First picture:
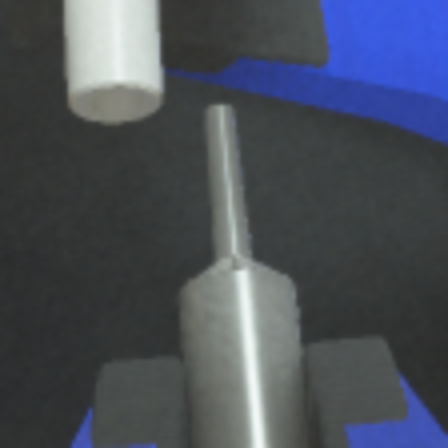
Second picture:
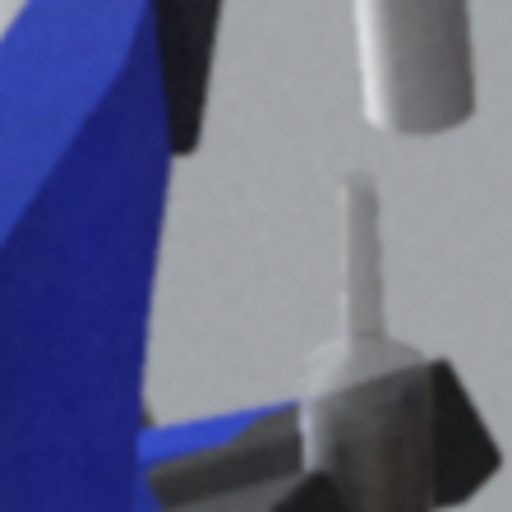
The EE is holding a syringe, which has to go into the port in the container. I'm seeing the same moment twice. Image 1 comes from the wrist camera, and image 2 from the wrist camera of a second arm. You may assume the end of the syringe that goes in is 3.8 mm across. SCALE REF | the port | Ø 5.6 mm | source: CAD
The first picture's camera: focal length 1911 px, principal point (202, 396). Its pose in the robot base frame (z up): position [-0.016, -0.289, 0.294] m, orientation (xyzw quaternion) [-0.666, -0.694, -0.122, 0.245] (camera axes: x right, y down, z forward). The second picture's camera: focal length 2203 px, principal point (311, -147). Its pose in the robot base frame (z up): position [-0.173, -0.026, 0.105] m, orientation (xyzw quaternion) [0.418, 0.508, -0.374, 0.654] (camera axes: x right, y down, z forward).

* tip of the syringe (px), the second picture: (358, 179)
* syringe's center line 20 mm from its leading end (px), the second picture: (365, 373)
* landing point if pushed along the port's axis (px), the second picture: (357, 165)
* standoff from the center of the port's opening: 1 mm
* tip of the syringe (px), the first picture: (219, 110)

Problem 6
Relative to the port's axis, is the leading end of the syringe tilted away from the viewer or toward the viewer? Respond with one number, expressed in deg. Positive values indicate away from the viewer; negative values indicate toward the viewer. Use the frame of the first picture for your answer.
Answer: 3

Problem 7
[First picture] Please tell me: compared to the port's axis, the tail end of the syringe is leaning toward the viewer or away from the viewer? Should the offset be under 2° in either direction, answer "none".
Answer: toward
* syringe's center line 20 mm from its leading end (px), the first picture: (236, 292)

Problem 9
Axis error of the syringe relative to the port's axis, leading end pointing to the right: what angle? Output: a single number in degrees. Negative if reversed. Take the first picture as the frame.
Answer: -1

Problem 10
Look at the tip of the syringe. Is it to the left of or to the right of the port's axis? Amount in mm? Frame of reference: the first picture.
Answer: right, 11 mm

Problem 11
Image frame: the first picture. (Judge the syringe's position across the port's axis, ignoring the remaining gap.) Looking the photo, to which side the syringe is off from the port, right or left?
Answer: Right
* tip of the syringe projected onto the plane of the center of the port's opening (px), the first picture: (218, 97)
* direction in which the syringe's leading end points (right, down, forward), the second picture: [-0.04, -0.93, -0.38]
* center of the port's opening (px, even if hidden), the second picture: (422, 111)
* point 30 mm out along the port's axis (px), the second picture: (446, 390)
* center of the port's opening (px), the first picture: (115, 104)
